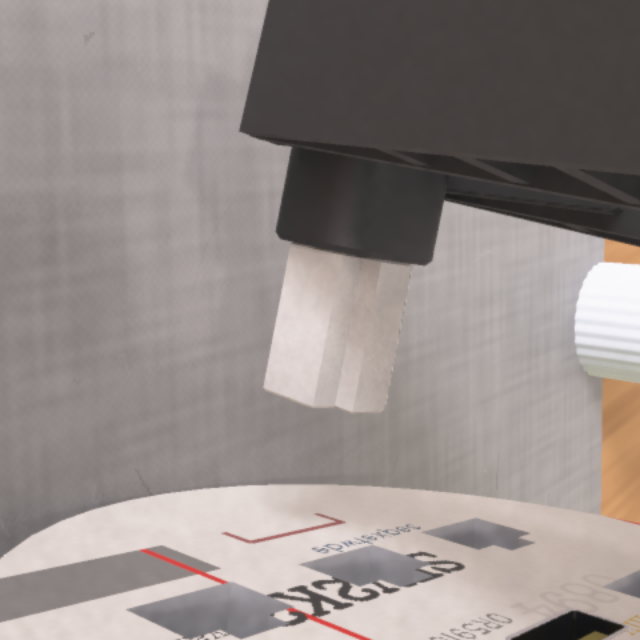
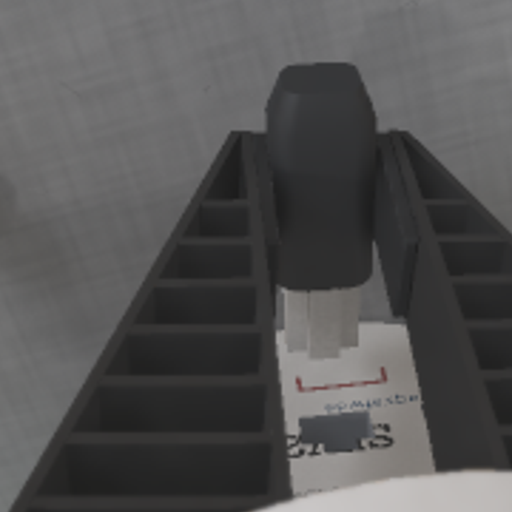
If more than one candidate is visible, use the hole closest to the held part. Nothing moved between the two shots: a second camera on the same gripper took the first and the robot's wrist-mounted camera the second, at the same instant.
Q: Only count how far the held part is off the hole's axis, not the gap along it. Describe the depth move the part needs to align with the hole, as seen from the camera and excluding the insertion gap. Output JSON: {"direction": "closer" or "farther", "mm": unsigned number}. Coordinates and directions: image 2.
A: {"direction": "closer", "mm": 6}
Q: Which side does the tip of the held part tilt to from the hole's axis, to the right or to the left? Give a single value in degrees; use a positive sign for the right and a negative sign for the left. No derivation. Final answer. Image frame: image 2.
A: -2
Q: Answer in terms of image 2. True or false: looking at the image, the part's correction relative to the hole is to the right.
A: True
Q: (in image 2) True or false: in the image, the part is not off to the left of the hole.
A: False
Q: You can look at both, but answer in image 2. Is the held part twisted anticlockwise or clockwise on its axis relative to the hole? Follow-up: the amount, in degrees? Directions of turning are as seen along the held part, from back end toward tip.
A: 2 degrees clockwise
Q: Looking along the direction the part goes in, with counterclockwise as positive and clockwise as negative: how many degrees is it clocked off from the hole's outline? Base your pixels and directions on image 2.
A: -2°
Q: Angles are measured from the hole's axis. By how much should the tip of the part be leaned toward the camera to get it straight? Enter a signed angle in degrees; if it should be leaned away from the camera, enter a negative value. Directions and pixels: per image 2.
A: 6°
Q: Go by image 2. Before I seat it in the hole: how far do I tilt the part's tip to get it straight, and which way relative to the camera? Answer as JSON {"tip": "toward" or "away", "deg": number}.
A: {"tip": "toward", "deg": 6}
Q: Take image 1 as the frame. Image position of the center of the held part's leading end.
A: [325, 398]
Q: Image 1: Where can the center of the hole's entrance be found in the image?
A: [366, 564]
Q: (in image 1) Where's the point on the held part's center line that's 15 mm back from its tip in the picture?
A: [353, 252]
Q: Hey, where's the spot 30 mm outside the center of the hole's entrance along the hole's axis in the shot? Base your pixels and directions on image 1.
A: [395, 257]
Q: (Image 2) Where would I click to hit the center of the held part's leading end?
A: [320, 337]
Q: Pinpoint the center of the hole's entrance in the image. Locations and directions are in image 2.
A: [336, 427]
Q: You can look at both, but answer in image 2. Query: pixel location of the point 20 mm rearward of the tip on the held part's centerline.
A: [321, 242]
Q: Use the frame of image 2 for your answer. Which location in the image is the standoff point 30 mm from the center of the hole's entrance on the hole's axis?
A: [332, 282]
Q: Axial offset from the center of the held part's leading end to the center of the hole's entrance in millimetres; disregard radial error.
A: 15 mm
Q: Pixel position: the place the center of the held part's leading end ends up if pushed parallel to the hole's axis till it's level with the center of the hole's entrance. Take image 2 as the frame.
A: [322, 406]
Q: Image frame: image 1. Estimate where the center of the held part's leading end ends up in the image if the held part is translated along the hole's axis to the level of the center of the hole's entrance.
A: [310, 550]
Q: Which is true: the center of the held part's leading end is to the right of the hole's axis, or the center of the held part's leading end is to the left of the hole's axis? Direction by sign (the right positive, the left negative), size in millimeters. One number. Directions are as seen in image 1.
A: -6
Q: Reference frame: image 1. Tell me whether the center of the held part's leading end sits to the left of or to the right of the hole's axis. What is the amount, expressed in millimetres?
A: 6 mm left
